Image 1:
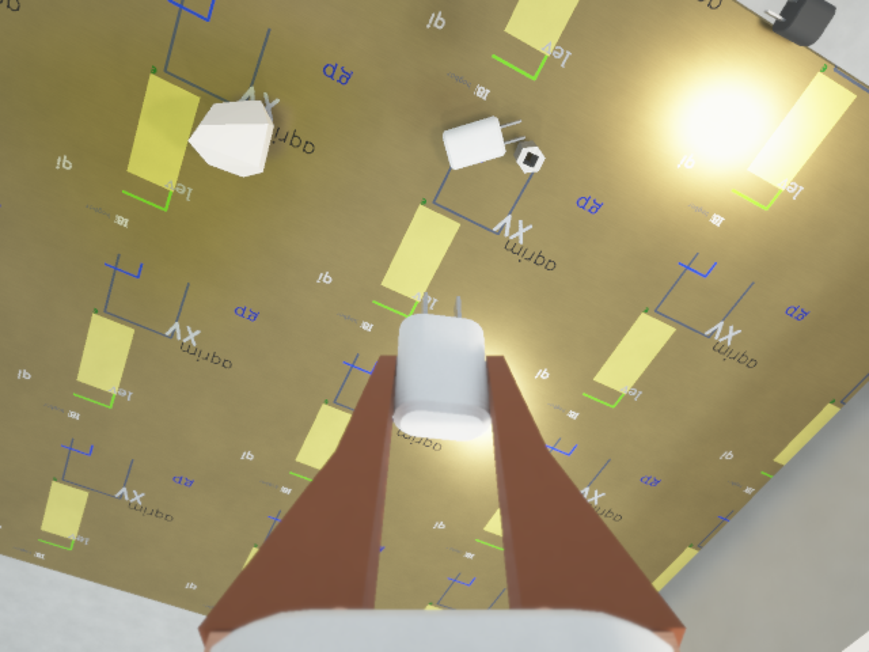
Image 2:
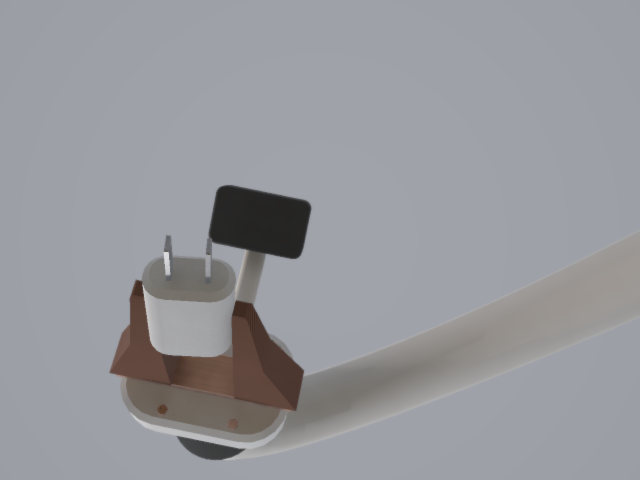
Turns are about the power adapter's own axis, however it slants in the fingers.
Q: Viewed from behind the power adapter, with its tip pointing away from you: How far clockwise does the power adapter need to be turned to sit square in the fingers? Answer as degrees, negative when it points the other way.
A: -10

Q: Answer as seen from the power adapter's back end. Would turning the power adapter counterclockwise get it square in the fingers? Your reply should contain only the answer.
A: yes

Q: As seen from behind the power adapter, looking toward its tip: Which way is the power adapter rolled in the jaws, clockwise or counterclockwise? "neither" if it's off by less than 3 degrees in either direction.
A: clockwise

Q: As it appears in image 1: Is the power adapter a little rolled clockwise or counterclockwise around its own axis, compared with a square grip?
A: clockwise
